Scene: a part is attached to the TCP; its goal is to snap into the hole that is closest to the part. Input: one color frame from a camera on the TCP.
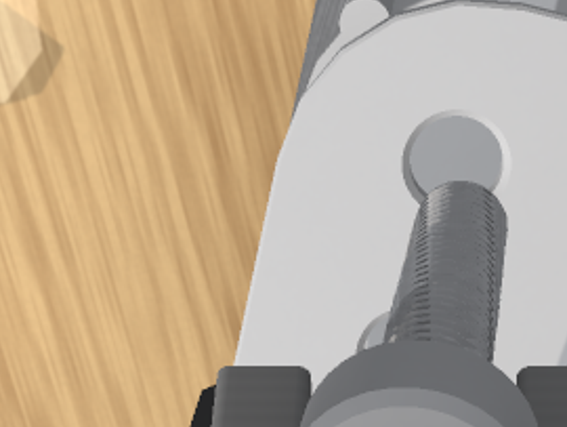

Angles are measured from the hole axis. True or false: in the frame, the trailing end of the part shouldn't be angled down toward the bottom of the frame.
True

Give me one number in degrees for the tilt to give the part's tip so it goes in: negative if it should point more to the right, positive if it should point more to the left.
+5°

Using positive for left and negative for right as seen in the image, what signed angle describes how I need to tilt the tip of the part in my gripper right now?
5°

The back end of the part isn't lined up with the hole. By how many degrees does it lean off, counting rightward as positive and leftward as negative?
-5°
